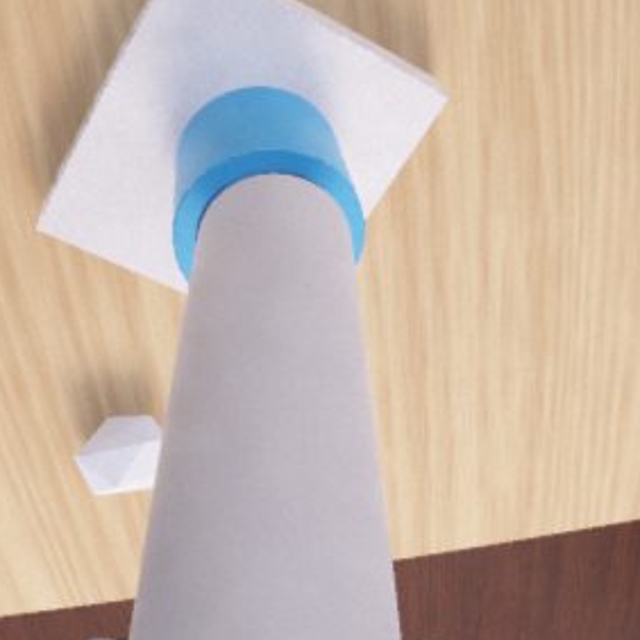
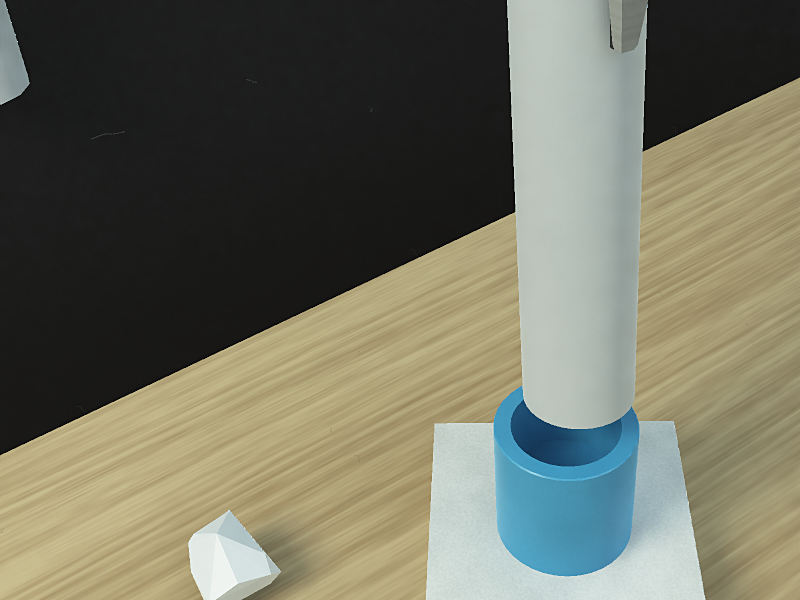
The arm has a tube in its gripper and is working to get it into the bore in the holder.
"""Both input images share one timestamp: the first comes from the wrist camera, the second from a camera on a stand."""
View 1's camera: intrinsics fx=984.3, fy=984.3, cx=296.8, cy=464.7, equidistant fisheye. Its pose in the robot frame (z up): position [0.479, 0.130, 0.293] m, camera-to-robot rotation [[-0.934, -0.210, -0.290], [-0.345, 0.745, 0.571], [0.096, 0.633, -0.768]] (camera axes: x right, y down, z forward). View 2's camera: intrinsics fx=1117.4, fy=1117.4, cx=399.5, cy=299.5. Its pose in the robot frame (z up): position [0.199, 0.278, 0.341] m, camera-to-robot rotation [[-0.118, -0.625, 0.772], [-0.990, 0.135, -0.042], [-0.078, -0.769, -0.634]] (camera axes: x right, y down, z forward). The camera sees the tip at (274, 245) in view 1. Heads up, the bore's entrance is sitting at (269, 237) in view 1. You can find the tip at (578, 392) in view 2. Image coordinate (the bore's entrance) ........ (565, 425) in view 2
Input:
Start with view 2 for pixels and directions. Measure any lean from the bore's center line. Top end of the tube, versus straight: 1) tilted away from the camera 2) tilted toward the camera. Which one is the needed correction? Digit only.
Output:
2

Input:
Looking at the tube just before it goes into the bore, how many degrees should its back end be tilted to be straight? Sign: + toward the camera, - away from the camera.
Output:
+5°

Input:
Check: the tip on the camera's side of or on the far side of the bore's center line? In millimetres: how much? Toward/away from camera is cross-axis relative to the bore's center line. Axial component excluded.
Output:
Far side, 2.2 mm

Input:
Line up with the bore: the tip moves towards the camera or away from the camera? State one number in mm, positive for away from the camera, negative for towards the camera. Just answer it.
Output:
-2.2

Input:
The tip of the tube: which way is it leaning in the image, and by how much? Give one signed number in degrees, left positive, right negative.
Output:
-2°

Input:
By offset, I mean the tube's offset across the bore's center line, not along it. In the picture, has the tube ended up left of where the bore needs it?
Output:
No

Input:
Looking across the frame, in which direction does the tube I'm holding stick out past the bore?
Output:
To the right.
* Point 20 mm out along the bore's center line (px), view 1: (276, 279)
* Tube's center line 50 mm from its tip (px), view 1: (271, 369)
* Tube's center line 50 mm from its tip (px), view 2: (577, 250)
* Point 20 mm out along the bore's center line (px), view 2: (566, 377)
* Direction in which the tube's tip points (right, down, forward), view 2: [0.09, 0.82, 0.56]
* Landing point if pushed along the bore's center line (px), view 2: (577, 420)
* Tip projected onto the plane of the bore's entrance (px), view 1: (270, 221)

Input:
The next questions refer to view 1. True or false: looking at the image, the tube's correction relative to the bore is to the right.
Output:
False

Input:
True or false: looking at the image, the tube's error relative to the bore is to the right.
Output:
True
